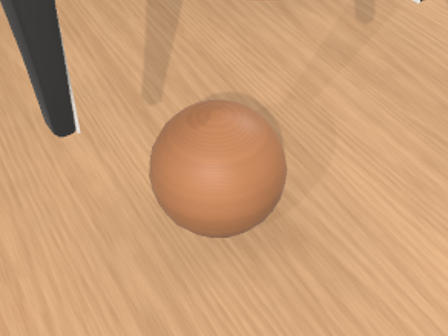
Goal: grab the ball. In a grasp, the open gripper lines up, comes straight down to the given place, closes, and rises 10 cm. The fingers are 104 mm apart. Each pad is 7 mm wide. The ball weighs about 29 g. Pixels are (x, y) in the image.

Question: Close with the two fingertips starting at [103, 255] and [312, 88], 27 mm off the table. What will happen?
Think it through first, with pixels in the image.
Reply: Way in: clear.
The fingers overlap it by 18 mm from their tips.
Width at the pads: 43 mm
Once gripped, the pads press on it about 10° from head-on.
Weight: about 29 g
Center of mass: [217, 168], 2 mm horizontally from the middle of where it's gripped
The pads can hold that.
Answer: It's held firmly, and lifts cleanly.
